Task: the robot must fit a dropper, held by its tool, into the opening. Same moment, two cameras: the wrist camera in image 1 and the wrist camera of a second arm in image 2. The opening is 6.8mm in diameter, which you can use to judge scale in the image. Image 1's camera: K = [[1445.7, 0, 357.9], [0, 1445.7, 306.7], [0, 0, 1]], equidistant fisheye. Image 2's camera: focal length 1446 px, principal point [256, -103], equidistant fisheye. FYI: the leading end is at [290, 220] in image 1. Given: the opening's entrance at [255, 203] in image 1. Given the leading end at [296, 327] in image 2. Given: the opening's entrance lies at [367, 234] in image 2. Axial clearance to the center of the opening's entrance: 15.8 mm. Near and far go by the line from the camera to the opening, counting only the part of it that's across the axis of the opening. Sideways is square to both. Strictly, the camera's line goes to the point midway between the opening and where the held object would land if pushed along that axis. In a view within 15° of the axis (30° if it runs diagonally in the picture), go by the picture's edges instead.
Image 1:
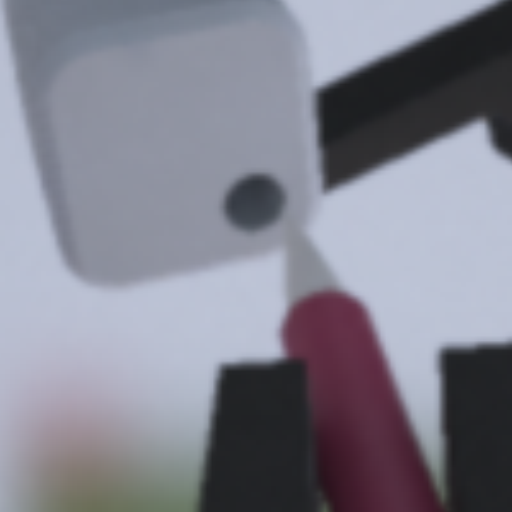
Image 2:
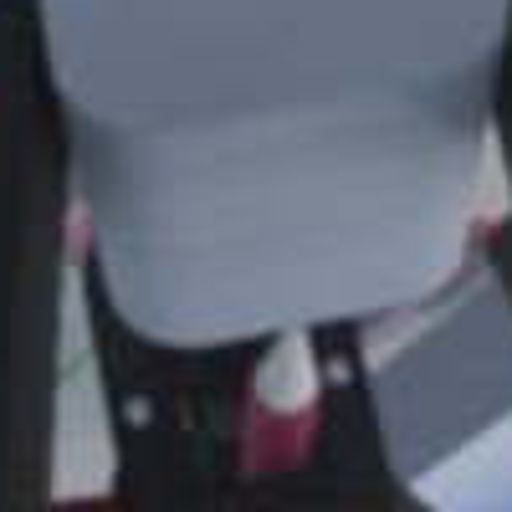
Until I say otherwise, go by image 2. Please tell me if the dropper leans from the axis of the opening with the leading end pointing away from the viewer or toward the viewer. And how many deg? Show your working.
Leading end at [296, 327]
50 mm back along its center line: [273, 450]
If it were straight, that would be at [298, 491]
The difference has a component of 39.7 px away from the viewer
At about 7.48 px/mm, that's 39.7 / 7.48 = 5.3 mm
Its rear end leans asin(5.3 / 50) = 6° that way, so its leading end points toward the viewer
=> 6 degrees toward
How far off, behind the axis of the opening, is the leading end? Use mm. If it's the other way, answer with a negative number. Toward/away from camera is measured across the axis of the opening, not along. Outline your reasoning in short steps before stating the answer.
Image 2: leading end at [296, 327], opening at [367, 234]
Image 1: leading end at [290, 220], opening at [255, 203]
Let g be the gap along the axis, d the offset away from image 2's camera, and s the offset to the right in image 2
s ≈ -6.0 mm
In image 2 it looks 9.2 mm out along the axis: 0.47 g - 0.88 d - 0.05 s = 9.2
In image 1 it looks 2.1 mm across the axis (right is positive): -1.0 d - 0.07 s = 2.1
Solving: g = 15.8 mm, d = -1.7 mm
=> -1.7
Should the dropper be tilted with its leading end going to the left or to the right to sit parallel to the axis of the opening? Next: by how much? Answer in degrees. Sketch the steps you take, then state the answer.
Leading end at [296, 327]
50 mm back along its center line: [273, 450]
If it were straight, that would be at [298, 491]
The difference has a component of 26.7 px to the left
At about 8.1 px/mm, that's 26.7 / 8.1 = 3.3 mm
Its rear end leans asin(3.3 / 50) = 4° that way, so its leading end points to the right
=> 4 degrees left
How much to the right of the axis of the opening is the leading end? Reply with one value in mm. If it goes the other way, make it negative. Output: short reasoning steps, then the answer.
Leading end at [296, 327], opening at [367, 234]
Gap along the axis ≈ 15.8 mm
Pushed straight in, it lands at [295, 249]
Its miss has a component of 71.4 px to the left
Scale that way ≈ 11.97 px/mm
Offset = 71.4 / 11.97 = 6.0 mm
=> -6.0
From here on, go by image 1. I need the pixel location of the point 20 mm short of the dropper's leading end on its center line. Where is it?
[326, 331]
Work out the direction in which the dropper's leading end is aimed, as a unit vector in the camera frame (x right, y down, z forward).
[-0.19, -0.50, 0.85]
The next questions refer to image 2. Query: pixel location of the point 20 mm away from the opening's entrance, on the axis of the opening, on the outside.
[359, 331]
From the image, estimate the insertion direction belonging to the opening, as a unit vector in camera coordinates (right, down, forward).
[-0.03, -0.66, -0.75]
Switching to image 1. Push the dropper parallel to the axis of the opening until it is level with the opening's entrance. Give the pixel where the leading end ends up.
[249, 150]
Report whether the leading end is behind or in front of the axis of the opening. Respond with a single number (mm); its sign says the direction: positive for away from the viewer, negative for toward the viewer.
-5.8
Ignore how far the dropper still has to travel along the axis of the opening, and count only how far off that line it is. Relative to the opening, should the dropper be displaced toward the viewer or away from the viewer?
Away from the viewer
